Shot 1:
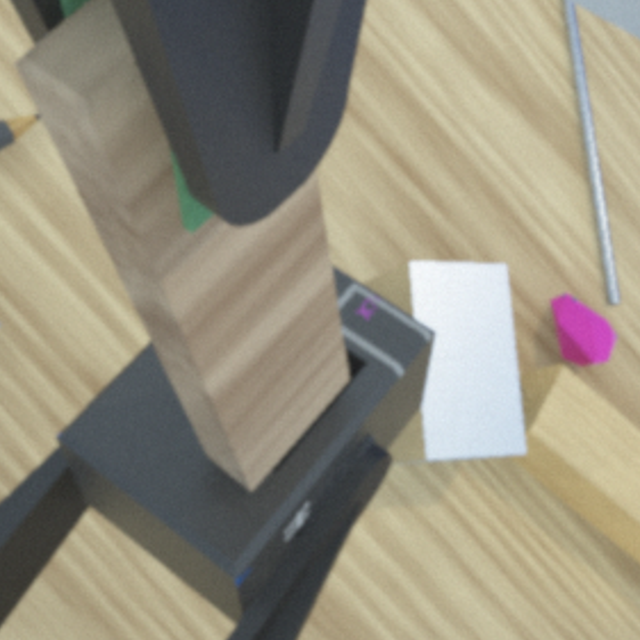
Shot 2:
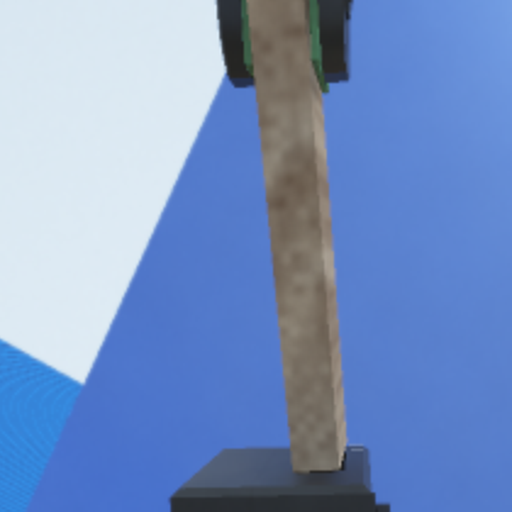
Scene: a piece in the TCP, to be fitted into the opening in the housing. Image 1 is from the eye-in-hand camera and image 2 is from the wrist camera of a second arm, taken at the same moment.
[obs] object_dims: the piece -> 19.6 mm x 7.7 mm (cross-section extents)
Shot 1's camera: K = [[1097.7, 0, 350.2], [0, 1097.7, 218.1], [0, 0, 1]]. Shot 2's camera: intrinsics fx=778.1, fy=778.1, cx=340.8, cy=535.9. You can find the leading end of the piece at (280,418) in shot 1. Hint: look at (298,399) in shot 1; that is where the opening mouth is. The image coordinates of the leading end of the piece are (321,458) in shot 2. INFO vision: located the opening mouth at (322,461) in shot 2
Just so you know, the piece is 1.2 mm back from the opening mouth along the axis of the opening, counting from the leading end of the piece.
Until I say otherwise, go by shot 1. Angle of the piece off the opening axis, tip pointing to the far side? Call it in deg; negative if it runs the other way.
2.6
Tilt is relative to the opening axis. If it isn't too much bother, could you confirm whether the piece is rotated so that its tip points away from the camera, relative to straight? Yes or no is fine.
Yes
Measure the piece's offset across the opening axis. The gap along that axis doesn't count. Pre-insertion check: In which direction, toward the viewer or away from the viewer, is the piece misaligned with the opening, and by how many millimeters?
Toward the viewer, 3.3 mm
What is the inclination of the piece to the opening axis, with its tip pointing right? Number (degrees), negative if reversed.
5.5
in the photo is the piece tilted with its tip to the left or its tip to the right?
right
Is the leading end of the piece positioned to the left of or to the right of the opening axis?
left
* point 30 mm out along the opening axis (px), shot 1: (296,280)
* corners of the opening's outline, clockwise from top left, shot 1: (319,330), (368,362), (275,473), (225,436)
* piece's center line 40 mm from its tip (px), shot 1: (233,268)
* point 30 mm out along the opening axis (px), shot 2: (316,287)
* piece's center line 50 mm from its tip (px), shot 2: (295,142)
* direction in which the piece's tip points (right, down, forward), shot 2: [0.07, 0.94, 0.35]
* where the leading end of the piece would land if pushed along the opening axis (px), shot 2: (322,465)
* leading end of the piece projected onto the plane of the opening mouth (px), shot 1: (280,422)
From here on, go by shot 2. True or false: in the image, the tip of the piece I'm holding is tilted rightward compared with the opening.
True
